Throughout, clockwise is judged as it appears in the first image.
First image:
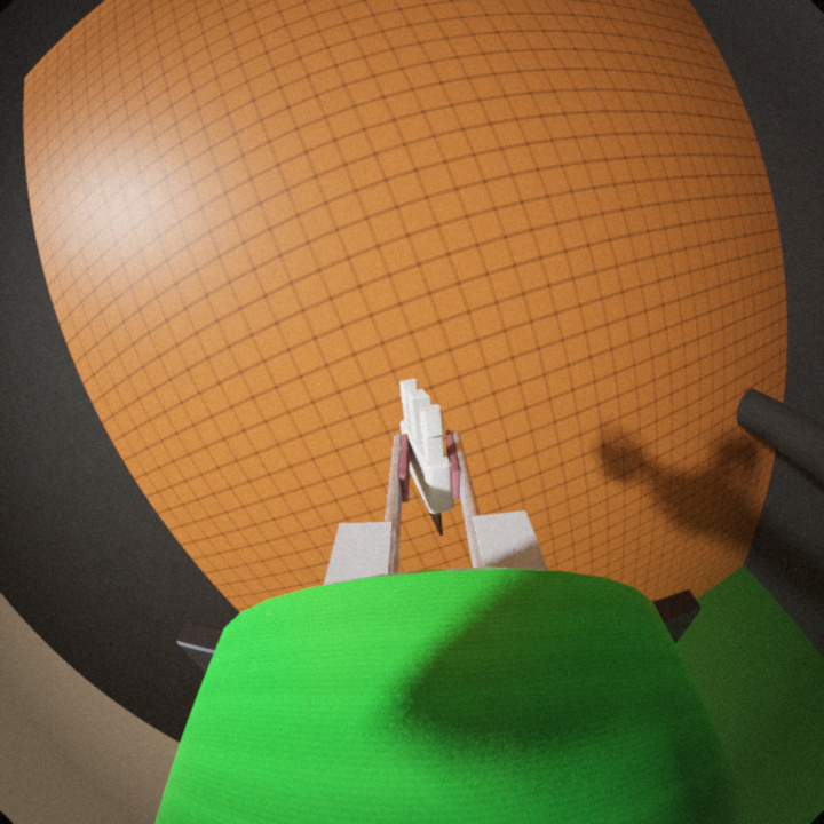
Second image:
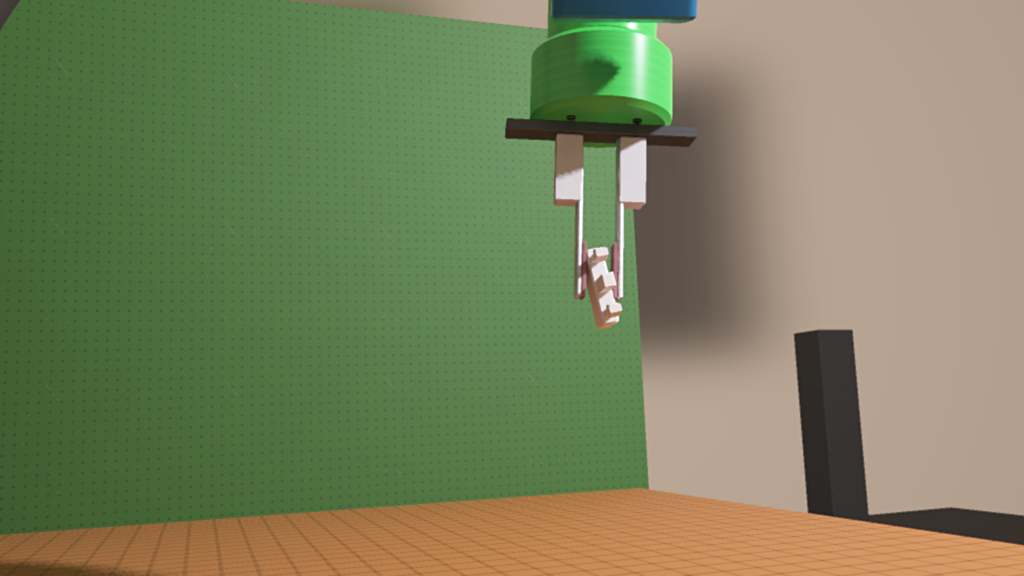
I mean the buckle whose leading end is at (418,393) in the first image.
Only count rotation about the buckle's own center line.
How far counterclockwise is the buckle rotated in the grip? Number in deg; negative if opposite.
14
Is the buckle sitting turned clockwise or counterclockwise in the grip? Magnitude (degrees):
14° counterclockwise
